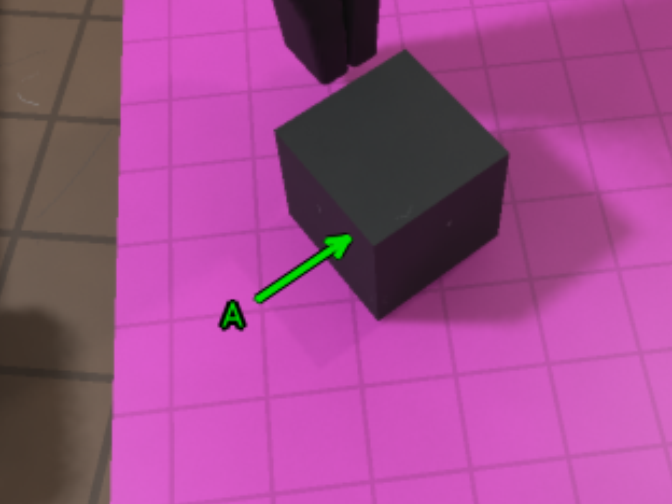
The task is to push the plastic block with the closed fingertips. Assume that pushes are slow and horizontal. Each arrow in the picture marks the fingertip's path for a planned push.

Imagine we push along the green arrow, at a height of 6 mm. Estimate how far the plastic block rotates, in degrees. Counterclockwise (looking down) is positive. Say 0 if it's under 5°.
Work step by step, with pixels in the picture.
The push goes from (258, 298) to (347, 238).
In the picture, it goes mostly right.
The center of mass is at (391, 185). Projected to the push's height, it's at (392, 209).
The push's line passes through the center of mass.
Pushing right, through the center of mass, slides it with almost no turn.
Answer: 0
